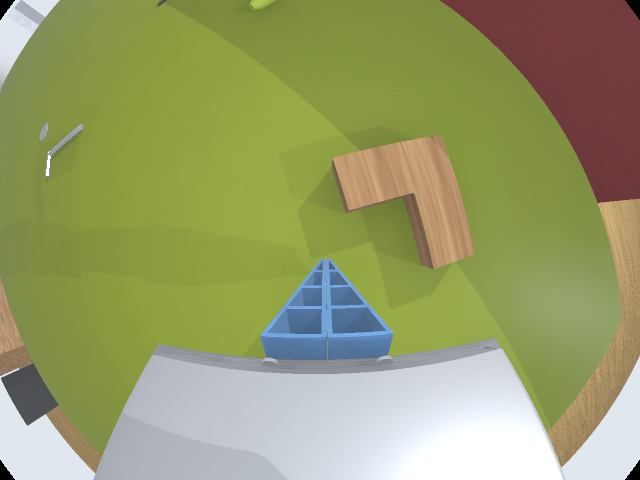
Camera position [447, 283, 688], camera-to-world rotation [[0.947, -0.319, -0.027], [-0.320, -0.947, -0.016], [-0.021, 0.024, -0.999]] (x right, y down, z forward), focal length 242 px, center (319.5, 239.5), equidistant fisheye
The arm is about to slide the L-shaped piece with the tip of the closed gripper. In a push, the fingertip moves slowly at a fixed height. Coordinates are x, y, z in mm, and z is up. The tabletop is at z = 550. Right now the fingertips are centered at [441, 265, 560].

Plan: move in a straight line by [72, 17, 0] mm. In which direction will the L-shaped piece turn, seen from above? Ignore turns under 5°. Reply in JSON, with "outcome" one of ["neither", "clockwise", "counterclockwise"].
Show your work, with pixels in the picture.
The push goes from [325, 270] to [435, 199].
In the picture, it goes mostly right.
The center of mass is at [413, 193].
The push's line passes below the center of mass.
Pushing right, below the center of mass, turns it counterclockwise.
Answer: {"outcome": "counterclockwise"}

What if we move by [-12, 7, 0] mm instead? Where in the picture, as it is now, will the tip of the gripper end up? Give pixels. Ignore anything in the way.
[299, 266]

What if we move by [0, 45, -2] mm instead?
[299, 191]
